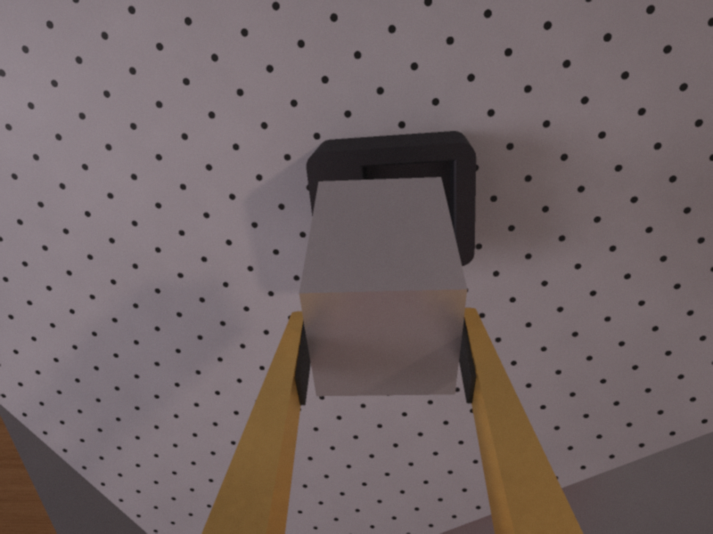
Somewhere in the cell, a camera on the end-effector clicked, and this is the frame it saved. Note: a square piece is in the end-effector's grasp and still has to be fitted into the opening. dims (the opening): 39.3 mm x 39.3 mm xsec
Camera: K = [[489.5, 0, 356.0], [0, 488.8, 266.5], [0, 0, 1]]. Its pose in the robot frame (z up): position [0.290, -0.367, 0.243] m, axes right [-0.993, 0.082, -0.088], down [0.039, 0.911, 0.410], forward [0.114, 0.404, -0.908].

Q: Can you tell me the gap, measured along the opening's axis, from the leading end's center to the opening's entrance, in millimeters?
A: 52.7
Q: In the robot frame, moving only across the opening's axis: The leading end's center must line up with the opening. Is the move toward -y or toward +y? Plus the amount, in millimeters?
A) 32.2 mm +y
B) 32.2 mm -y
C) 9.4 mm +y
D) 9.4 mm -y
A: C
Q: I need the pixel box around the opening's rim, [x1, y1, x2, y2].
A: [362, 161, 454, 251]
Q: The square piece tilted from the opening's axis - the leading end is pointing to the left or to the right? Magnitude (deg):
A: 4 deg left
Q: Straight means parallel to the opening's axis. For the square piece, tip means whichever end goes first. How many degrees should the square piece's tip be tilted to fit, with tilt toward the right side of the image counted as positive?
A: 4°
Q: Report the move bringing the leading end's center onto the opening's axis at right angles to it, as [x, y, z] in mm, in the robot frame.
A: [-9.9, 9.4, 0.0]
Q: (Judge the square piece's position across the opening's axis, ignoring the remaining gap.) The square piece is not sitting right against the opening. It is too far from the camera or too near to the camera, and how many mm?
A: Too near to the camera, by 8.5 mm.
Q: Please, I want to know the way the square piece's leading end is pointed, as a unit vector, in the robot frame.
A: [0.04, -0.25, -0.97]
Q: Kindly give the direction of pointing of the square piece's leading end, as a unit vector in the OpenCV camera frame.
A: [0.02, -0.62, 0.78]
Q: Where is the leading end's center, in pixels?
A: (380, 230)
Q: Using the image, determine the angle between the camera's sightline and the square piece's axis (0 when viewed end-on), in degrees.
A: 34
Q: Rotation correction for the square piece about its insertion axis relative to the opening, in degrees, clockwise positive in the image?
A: -3
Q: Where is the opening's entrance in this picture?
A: (409, 208)
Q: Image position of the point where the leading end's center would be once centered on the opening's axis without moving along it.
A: (410, 254)
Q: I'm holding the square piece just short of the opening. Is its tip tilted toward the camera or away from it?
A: Toward the camera.
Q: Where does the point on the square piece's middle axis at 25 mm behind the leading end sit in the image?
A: (382, 276)
